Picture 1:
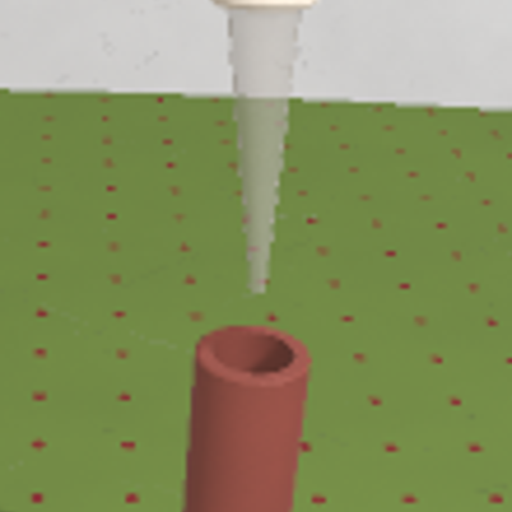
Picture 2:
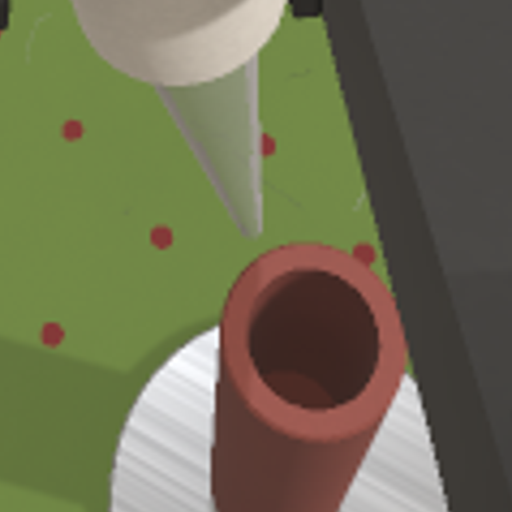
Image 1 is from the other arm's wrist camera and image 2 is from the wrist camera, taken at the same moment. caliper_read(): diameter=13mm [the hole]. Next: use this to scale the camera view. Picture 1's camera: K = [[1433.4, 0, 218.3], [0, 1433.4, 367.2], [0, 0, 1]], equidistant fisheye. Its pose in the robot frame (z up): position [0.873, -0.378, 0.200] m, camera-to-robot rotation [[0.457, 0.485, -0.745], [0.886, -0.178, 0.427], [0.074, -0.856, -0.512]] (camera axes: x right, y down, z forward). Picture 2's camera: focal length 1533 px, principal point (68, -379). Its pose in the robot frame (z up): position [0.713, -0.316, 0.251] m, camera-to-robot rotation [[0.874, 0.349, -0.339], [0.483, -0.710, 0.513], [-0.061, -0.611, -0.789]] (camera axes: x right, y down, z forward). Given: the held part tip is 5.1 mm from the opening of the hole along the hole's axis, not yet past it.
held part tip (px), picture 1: (257, 291)
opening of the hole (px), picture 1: (253, 352)
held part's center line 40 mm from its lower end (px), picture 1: (262, 45)
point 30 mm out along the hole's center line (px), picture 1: (270, 175)
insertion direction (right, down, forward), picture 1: [-0.07, 0.86, 0.51]
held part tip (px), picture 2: (250, 227)
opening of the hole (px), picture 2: (312, 337)
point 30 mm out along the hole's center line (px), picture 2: (336, 249)
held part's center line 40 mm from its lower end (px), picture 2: (193, 30)
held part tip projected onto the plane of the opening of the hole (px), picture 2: (249, 241)
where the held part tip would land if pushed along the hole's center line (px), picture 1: (254, 319)

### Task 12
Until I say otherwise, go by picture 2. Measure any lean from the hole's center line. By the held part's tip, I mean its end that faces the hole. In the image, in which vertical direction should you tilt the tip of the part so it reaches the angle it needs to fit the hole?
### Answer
Up

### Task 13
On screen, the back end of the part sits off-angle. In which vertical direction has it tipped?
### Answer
Up

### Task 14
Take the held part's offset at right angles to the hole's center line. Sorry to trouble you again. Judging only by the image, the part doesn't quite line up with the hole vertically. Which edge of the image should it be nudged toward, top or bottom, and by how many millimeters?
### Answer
Bottom, 9.1 mm

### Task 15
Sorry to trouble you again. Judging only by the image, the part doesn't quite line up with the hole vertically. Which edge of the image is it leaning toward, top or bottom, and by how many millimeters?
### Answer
Top, 9.1 mm

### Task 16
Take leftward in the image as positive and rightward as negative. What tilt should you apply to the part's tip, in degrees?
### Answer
8.1°

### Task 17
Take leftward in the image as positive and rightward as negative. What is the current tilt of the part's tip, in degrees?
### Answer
-8.1°

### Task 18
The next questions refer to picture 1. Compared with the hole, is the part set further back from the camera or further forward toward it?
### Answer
Further back

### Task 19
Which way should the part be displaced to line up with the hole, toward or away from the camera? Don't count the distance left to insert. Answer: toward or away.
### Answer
toward
